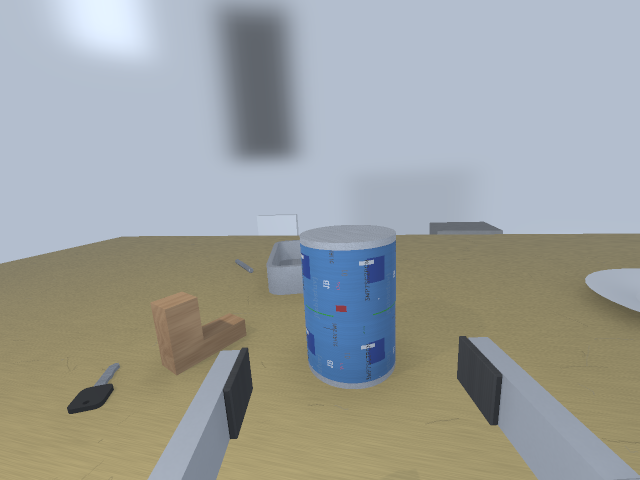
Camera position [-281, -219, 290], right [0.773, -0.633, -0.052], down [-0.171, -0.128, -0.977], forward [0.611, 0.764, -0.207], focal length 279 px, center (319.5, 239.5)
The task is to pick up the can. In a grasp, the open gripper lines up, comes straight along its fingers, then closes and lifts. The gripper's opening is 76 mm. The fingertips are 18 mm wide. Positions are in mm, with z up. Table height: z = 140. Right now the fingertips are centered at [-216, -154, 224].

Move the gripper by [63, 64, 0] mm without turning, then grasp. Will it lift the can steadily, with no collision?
No.

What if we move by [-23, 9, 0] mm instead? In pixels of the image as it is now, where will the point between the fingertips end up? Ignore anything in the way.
[288, 380]

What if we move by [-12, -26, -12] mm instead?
[394, 462]

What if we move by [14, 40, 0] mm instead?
[316, 313]

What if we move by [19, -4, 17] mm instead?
[393, 306]
